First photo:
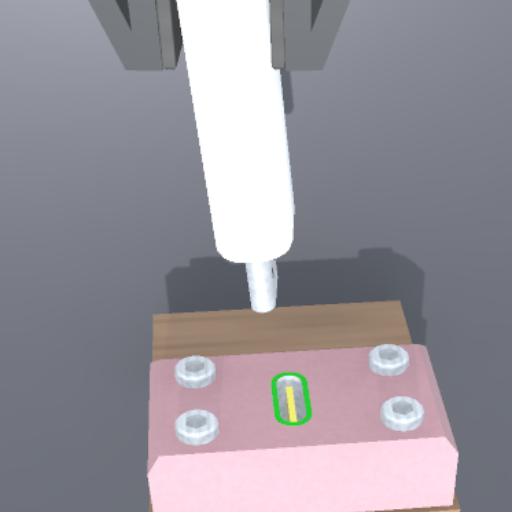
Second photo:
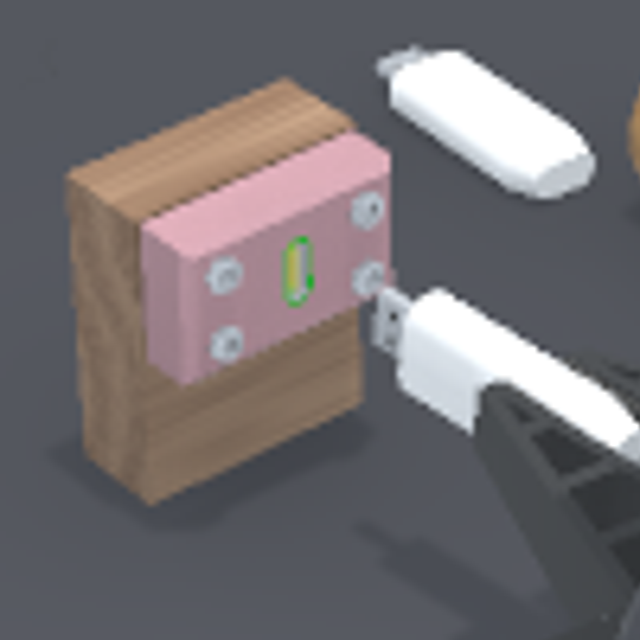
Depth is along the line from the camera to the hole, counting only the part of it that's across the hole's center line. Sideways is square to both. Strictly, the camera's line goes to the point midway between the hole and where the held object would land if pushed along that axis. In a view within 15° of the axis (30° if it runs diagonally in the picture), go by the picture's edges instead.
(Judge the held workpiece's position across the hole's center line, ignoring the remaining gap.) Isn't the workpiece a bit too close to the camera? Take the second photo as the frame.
No
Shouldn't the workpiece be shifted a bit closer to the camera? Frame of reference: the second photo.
Yes
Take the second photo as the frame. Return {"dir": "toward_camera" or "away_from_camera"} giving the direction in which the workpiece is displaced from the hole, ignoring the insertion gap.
{"dir": "away_from_camera"}
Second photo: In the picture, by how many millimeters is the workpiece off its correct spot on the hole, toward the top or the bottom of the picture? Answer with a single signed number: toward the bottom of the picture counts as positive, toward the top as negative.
-1.3 mm
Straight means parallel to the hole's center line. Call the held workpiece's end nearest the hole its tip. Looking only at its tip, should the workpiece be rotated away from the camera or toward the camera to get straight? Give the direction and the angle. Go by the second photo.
Away from the camera, 4.9°
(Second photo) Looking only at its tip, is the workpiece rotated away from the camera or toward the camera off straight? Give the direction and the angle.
Toward the camera, 4.9°
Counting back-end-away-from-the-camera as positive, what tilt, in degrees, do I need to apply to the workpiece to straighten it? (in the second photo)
-4.9 degrees
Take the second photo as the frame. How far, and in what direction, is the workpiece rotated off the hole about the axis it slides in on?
6.0 degrees clockwise
